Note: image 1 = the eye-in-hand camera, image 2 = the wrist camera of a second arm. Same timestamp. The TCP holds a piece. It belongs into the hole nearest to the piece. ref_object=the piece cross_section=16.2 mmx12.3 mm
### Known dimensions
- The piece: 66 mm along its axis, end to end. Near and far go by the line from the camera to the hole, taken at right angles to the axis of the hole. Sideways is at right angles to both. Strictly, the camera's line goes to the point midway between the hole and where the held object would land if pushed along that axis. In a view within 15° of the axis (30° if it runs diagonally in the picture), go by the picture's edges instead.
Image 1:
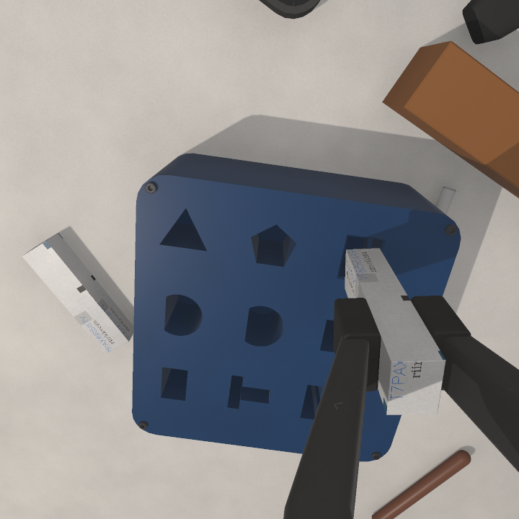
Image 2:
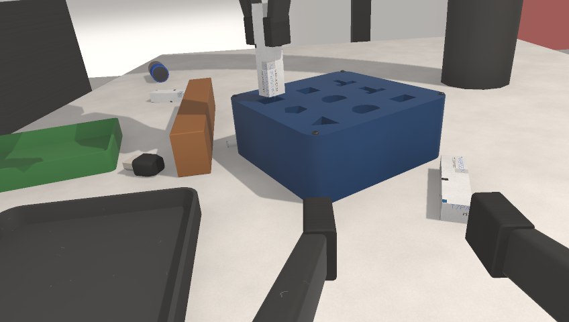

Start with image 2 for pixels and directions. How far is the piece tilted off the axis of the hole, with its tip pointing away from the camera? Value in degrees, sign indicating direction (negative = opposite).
-1.4
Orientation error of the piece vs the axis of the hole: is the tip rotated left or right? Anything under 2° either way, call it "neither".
neither
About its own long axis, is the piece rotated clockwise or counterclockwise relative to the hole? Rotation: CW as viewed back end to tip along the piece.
Counterclockwise
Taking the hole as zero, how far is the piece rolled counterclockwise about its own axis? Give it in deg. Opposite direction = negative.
10.8
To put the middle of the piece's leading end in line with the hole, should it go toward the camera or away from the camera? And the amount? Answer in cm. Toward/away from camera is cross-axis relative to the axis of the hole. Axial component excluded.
0.09 cm toward
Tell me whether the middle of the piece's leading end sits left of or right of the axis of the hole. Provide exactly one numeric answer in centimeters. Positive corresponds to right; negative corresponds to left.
0.17
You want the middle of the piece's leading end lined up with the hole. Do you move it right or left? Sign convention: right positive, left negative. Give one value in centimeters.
-0.17
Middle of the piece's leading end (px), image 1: [361, 268]
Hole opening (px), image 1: [360, 259]
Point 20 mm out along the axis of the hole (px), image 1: [371, 282]
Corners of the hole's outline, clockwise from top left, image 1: [348, 236], [383, 241], [372, 281], [338, 277]
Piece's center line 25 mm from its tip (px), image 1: [376, 301]
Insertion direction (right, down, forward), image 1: [0.04, -0.39, 0.92]
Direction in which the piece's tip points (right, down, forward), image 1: [0.03, -0.41, 0.91]
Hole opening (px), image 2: [270, 99]
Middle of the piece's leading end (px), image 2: [272, 94]
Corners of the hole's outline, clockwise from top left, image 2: [256, 100], [275, 95], [284, 99], [265, 103]
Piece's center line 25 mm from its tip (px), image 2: [269, 61]
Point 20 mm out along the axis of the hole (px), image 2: [268, 74]
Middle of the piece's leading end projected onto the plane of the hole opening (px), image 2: [272, 99]
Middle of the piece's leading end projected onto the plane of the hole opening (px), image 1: [359, 264]
